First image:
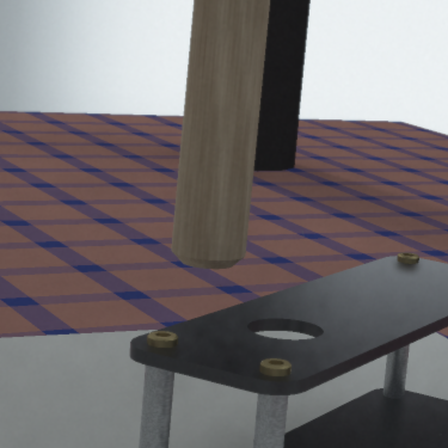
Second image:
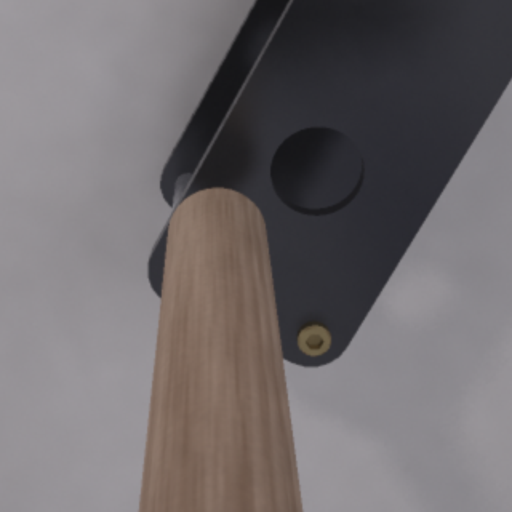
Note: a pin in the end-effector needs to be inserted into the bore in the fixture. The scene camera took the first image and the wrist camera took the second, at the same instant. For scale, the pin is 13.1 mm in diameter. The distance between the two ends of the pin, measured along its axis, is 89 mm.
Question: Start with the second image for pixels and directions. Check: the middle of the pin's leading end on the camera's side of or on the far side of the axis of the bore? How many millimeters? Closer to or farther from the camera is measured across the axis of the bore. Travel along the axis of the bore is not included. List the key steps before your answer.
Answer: The second image: leading end at [217, 227], bore at [317, 171]
The first image: leading end at [207, 263], bore at [285, 328]
Let g be the gap along the axis, d the offset away from the second image's camera, and s the offset to the right in the second image
s ≈ -15.1 mm
In the second image it looks 3.8 mm out along the axis: 0.4 g + 0.91 d + 0.12 s = 3.8
In the first image it looks 10.5 mm out along the axis: 0.96 g - 0.27 d + 0.03 s = 10.5
Solving: g = 11.7 mm, d = 1.0 mm
Final answer: far side, 1.0 mm
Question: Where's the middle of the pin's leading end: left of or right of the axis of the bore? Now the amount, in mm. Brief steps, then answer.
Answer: Leading end at [217, 227], bore at [317, 171]
Gap along the axis ≈ 11.6 mm
Pushed straight in, it lands at [217, 192]
Its miss has a component of 102.2 px left
Scale that way ≈ 6.79 px/mm
Offset = 102.2 / 6.79 = 15.1 mm
Final answer: left, 15.1 mm
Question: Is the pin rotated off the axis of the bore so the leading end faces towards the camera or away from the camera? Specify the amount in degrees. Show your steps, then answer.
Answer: Leading end at [217, 227]
30 mm back along its center line: [218, 354]
If it were straight, that would be at [217, 359]
The difference has a component of 4.1 px towards the camera
At about 8.76 px/mm, that's 4.1 / 8.76 = 0.5 mm
Its rear end leans asin(0.5 / 30) = 1° that way, so its leading end points away from the camera
Final answer: away, 1°
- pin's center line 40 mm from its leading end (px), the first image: [228, 40]
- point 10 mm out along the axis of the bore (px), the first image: [290, 275]
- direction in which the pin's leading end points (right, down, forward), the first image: [-0.12, 0.99, 0.13]
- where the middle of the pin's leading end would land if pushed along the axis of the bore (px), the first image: [202, 326]
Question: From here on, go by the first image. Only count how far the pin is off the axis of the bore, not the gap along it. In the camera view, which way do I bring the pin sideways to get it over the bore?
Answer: To the right
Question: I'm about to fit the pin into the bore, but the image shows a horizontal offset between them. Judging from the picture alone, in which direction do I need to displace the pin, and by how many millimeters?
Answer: Right, 14.9 mm.
